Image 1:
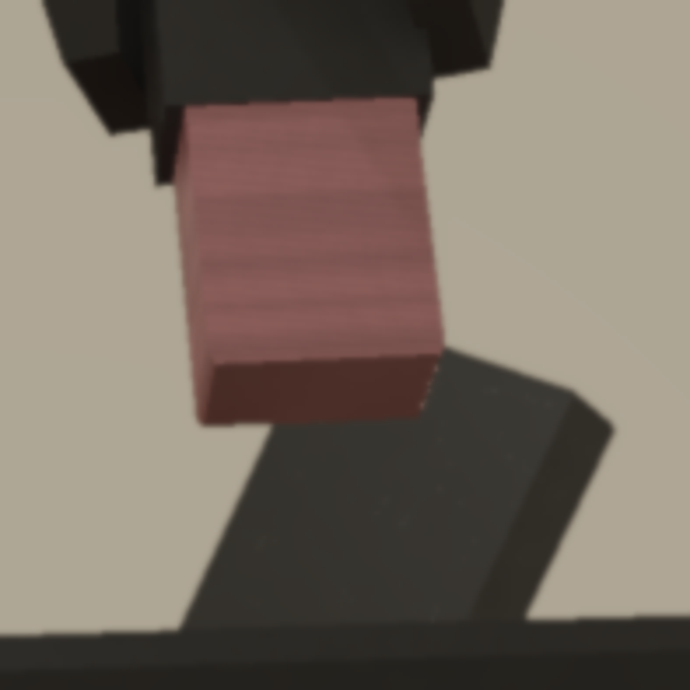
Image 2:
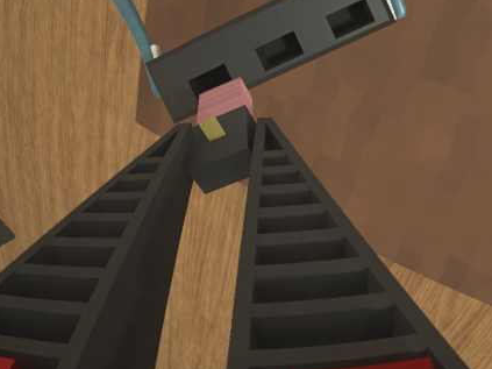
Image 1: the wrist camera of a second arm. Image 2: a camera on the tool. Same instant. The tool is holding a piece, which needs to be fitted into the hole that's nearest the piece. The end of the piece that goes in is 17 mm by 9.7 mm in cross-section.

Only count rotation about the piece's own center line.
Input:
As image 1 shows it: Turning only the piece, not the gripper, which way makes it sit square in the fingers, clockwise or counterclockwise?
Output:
Counterclockwise
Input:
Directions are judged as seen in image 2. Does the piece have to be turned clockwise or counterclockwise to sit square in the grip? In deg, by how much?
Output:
Clockwise, 19 degrees
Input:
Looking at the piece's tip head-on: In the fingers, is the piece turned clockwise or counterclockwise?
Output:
Clockwise
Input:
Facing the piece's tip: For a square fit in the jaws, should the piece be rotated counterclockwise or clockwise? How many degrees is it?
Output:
Counterclockwise, 19 degrees
